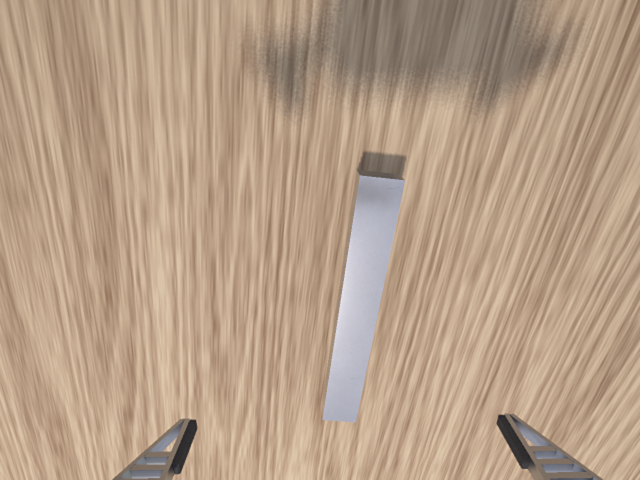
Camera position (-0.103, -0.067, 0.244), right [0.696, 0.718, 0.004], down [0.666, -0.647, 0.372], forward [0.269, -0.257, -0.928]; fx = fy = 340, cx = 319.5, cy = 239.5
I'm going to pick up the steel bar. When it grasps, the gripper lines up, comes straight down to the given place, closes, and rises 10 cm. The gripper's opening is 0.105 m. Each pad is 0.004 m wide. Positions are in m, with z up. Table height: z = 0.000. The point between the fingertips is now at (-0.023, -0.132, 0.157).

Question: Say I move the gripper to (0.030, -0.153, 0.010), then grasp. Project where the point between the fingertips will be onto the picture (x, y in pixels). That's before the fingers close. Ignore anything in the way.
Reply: (357, 311)

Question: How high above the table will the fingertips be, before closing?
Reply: 0.010 m

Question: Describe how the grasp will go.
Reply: It's held firmly, and lifts cleanly.

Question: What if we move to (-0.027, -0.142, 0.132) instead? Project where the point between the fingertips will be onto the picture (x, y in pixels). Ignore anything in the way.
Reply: (317, 376)
